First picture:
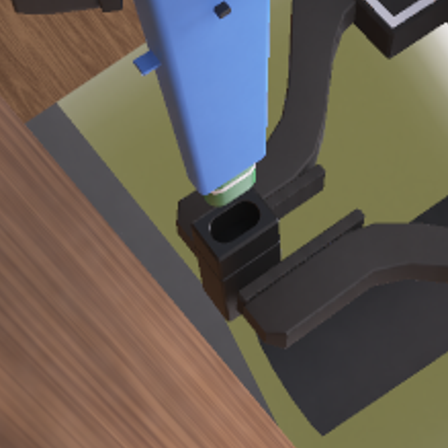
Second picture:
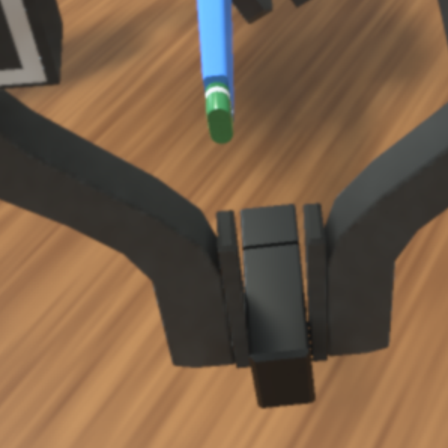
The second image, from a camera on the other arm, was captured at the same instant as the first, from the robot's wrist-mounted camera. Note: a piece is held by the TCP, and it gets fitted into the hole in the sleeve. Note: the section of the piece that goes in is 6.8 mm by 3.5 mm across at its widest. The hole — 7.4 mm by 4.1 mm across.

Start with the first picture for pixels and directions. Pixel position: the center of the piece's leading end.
(229, 186)

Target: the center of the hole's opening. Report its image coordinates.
(234, 221)

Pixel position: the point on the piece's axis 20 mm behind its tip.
(218, 104)

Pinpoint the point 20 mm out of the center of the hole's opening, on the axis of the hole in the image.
(225, 154)

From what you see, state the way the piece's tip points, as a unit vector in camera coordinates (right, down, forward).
[0.05, 0.52, 0.85]

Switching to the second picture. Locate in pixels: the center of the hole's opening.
(271, 233)

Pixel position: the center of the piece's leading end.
(220, 126)

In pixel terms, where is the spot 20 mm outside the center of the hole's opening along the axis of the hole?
(262, 130)

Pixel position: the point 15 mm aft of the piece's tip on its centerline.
(217, 62)

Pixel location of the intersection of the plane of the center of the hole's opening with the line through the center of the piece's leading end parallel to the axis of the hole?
(226, 256)

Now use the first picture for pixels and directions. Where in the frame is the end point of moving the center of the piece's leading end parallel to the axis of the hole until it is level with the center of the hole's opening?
(241, 269)

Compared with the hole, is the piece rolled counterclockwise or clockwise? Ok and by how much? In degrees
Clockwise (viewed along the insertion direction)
0.0°

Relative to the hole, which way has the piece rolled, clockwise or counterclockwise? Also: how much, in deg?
0.0°

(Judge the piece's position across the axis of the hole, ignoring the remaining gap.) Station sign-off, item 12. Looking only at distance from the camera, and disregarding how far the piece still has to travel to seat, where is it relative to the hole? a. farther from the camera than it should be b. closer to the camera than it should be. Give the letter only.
b

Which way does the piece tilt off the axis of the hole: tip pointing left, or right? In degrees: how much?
0.1° left
